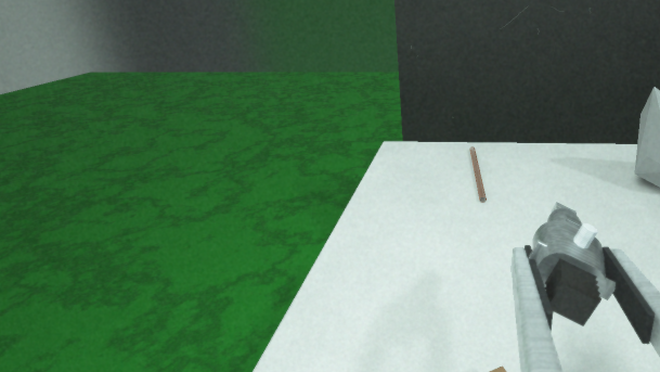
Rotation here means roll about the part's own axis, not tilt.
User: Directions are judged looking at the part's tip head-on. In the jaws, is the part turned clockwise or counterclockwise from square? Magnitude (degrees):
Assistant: 23 degrees counterclockwise
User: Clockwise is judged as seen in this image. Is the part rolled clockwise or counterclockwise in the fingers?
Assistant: clockwise
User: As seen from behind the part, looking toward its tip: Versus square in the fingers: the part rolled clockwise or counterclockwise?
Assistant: clockwise
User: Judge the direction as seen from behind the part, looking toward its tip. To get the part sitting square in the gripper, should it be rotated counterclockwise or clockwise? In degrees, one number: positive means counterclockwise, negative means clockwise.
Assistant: 23
